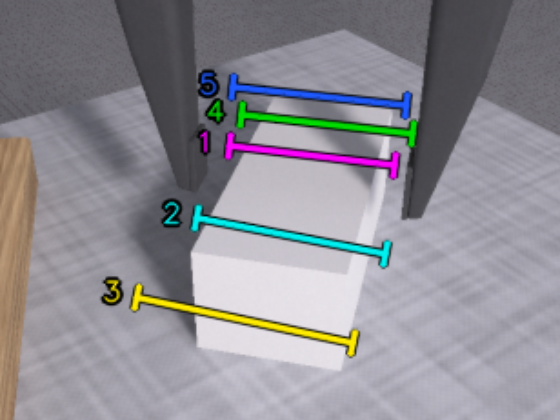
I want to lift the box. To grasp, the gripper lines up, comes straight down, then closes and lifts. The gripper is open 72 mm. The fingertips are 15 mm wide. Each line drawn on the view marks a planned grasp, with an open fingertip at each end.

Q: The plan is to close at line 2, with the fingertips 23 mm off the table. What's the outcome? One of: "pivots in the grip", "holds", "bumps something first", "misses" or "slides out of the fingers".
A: holds
